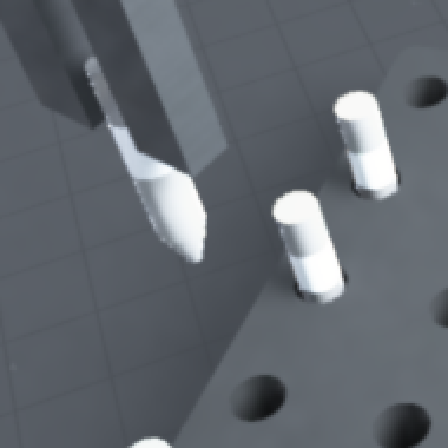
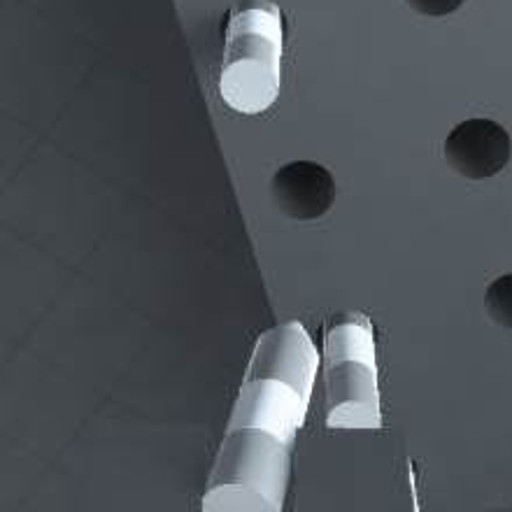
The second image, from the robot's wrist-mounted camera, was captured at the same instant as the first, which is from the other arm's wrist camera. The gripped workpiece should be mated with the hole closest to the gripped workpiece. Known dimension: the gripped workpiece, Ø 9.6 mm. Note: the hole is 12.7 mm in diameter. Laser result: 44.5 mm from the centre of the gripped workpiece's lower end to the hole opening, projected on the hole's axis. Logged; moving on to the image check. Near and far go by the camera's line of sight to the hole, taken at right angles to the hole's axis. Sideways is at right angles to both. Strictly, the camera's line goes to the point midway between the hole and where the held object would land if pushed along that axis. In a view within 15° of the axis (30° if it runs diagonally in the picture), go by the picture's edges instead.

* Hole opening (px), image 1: (257, 397)
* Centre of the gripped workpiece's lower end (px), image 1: (195, 258)
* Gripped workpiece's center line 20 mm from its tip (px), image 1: (160, 177)
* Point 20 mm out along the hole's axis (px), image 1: (233, 340)
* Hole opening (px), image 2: (302, 190)
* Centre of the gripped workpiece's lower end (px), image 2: (294, 327)
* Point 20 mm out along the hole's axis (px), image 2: (303, 245)
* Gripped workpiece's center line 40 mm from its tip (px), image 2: (246, 487)
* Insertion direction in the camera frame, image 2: [0.04, -0.30, 0.95]
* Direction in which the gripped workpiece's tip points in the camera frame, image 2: [0.19, -0.21, 0.96]
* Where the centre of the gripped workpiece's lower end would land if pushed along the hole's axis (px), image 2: (293, 188)
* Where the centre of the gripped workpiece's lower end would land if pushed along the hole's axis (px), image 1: (252, 394)

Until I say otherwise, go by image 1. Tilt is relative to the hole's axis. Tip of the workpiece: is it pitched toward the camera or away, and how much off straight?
Toward, 10°

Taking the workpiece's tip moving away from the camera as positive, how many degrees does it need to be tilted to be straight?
10°

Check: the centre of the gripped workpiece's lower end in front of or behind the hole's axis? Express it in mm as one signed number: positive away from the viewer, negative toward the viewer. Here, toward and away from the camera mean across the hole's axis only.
1.6
